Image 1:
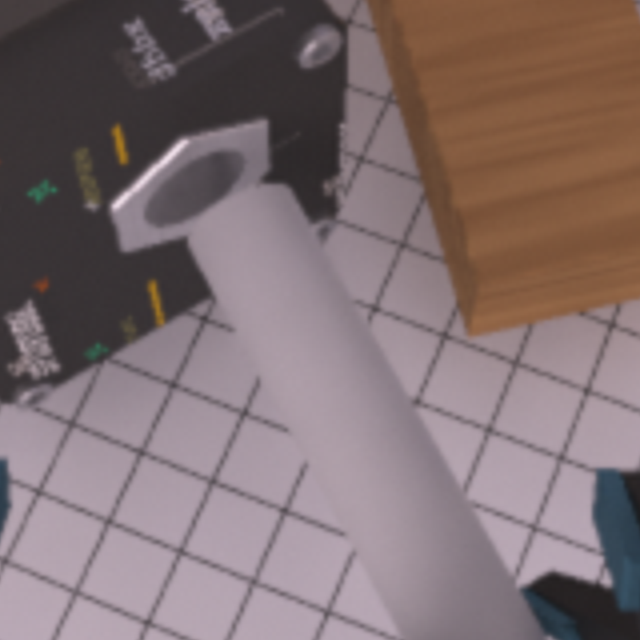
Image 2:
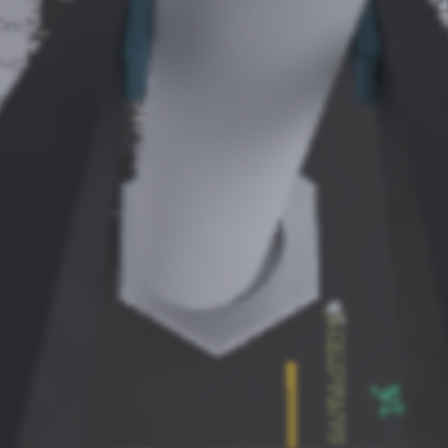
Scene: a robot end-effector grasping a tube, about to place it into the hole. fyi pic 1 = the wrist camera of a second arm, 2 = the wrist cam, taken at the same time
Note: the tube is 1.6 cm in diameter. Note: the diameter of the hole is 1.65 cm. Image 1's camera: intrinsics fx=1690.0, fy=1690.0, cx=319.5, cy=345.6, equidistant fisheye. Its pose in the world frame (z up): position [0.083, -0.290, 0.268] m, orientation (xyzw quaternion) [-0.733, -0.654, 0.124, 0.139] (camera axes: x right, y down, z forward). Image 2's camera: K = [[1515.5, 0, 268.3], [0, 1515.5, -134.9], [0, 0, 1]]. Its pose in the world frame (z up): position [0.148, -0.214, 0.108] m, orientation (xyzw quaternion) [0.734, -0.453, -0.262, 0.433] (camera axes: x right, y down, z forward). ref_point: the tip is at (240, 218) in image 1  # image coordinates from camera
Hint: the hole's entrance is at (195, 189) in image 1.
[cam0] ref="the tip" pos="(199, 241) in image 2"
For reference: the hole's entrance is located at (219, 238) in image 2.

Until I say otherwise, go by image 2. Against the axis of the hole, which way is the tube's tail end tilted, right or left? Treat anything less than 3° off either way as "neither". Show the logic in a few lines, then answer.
Tip at (199, 241)
50 mm back along its center line: (233, 96)
If it were straight, that would be at (186, 94)
The difference has a component of 47.5 px right
At about 10.86 px/mm, that's 47.5 / 10.86 = 4.4 mm
Its tail end leans asin(4.4 / 50) = 5° that way, so its tip points left
=> Right
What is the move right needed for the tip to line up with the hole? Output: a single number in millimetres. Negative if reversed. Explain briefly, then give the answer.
Tip at (199, 241), hole at (219, 238)
Gap along the axis ≈ 8.7 mm
Pushed straight in, it lands at (200, 260)
Its miss has a component of 19.7 px left
Scale that way ≈ 7.93 px/mm
Offset = 19.7 / 7.93 = 2.5 mm
=> 2.5
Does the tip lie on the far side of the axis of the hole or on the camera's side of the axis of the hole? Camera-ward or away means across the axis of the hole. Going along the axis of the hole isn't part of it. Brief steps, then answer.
Image 2: tip at (199, 241), hole at (219, 238)
Image 1: tip at (240, 218), hole at (195, 189)
Let g be the gap along the axis, d the offset away from image 2's camera, and s the offset to the right in image 2
s ≈ -2.5 mm
In image 2 it looks -0.3 mm out along the axis: 0.27 g + 0.96 d + 0.02 s = -0.3
In image 1 it looks 6.9 mm out along the axis: 0.91 g + 0.42 d - 0.05 s = 6.9
Solving: g = 8.7 mm, d = -2.7 mm
=> Camera's side
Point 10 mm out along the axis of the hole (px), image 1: (232, 243)
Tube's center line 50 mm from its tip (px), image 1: (414, 532)
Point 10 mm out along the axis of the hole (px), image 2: (218, 215)
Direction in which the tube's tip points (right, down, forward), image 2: [-0.10, 0.48, 0.87]
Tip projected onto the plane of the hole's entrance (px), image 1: (207, 171)
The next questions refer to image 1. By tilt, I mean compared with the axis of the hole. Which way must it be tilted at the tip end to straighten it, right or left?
left
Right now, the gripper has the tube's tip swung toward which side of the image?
Right
